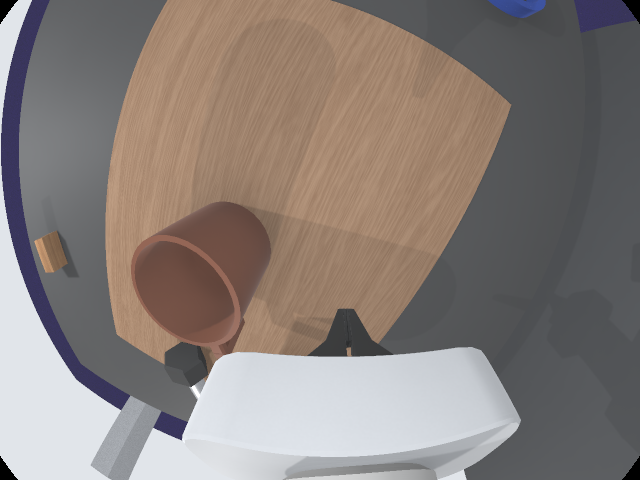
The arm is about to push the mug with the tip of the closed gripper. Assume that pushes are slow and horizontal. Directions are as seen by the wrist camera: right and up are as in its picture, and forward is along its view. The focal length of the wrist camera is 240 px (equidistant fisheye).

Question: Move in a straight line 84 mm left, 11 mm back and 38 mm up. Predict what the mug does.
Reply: It slides, and turns counterclockwise by about 25° (seen from above).

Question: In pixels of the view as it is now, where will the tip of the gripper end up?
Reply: (190, 243)

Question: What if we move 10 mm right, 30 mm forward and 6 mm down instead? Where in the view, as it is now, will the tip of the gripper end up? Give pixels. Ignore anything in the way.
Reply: (354, 307)

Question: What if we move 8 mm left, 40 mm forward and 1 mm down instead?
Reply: (328, 297)

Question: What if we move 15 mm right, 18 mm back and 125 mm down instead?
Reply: (361, 474)
